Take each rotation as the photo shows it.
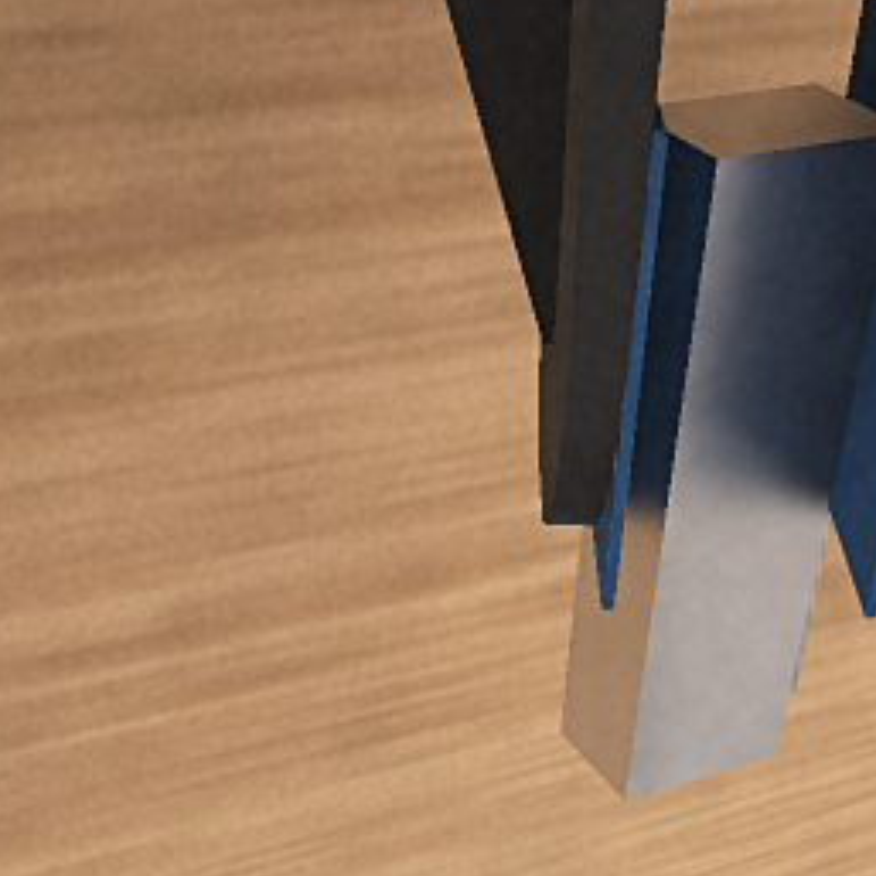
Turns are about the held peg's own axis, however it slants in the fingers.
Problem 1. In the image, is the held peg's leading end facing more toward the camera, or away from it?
away

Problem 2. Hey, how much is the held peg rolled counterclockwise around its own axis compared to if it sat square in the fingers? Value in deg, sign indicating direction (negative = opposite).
28
